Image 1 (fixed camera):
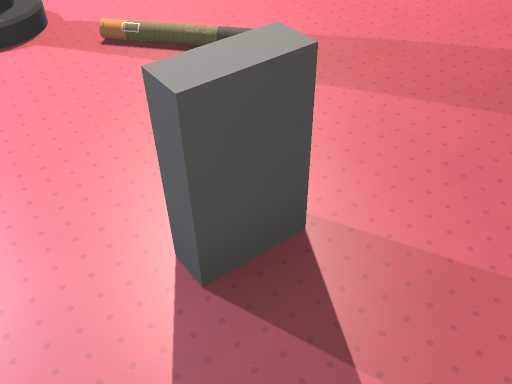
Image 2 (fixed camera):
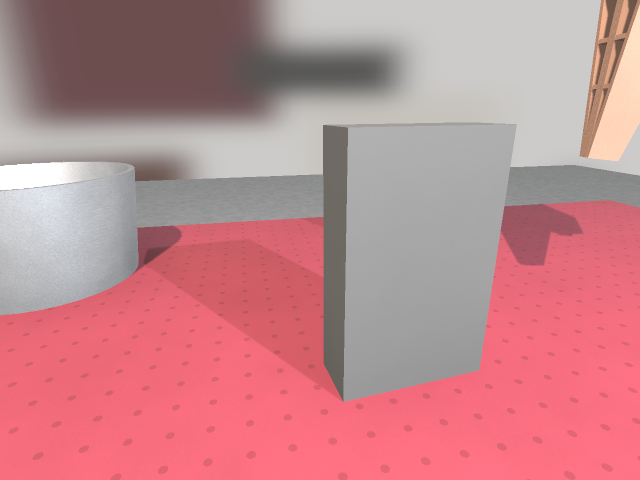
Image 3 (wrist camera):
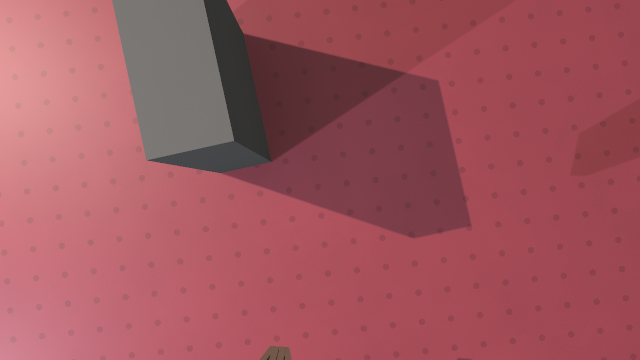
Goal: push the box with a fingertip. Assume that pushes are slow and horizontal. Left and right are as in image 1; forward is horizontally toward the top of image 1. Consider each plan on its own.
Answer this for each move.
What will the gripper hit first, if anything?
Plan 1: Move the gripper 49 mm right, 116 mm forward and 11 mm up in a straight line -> Nothing
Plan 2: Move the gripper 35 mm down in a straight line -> Nothing
